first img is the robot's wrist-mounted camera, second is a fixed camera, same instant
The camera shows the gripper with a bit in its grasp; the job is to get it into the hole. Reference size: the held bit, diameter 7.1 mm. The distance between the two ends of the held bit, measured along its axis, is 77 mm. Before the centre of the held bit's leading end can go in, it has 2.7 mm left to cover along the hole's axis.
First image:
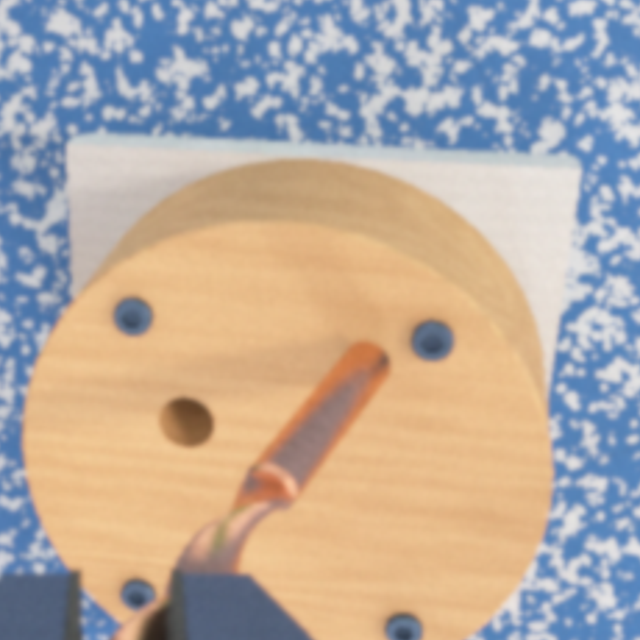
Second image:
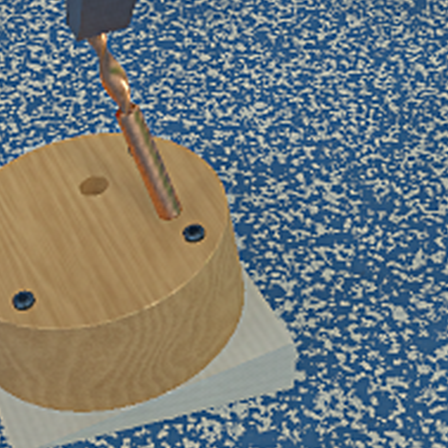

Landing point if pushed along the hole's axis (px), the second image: x=173, y=221
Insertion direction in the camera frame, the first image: [0.25, -0.45, 0.86]
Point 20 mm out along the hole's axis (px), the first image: x=157, y=486
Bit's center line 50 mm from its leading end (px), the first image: x=211, y=562
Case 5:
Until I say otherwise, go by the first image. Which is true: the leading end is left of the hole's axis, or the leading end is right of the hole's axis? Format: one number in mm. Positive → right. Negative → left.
23
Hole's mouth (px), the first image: x=186, y=422
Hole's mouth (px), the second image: x=94, y=186
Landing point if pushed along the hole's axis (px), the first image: x=370, y=353
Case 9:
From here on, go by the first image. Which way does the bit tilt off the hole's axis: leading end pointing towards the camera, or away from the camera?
Towards
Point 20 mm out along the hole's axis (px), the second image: x=80, y=132
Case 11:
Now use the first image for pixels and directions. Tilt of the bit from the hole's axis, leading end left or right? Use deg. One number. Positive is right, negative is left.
13.6
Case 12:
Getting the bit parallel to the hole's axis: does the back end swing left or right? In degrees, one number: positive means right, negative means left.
13.6
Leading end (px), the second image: x=171, y=214
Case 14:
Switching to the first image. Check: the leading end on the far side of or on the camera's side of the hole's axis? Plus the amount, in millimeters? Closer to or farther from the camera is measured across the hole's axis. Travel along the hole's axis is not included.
Camera's side, 21 mm
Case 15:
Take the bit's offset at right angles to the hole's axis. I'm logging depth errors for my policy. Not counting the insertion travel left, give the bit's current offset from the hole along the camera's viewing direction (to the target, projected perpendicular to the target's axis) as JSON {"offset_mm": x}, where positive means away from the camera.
{"offset_mm": -21}
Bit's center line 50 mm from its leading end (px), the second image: x=105, y=59
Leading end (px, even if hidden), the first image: x=369, y=360
